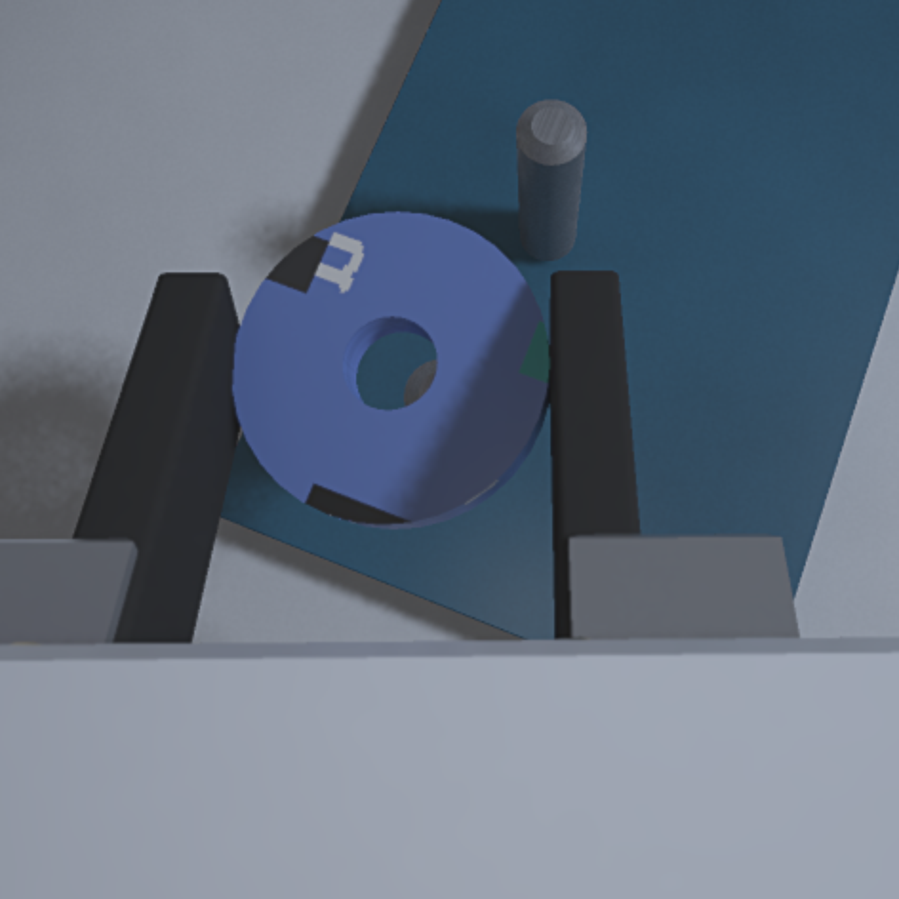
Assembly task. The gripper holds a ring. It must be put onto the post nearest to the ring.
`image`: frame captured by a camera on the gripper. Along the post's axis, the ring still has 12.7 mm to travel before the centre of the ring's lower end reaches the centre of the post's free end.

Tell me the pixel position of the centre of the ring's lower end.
(401, 376)
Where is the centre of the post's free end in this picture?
(440, 392)
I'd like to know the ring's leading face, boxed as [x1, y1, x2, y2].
[252, 233, 551, 529]
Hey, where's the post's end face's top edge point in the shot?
(441, 371)
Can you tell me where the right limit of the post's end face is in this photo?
(462, 392)
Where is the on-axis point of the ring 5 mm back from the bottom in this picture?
(393, 366)
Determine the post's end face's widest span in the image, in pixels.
44 px
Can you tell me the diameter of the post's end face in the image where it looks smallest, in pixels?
42 px
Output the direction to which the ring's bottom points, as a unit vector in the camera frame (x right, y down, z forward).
[0.04, 0.25, 0.97]
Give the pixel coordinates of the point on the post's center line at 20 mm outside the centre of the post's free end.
(425, 354)
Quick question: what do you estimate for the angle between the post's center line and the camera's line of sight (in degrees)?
12.1°
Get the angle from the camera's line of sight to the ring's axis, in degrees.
14.9°
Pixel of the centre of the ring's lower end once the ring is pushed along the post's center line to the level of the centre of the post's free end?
(413, 398)
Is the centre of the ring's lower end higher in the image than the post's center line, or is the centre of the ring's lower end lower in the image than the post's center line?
lower
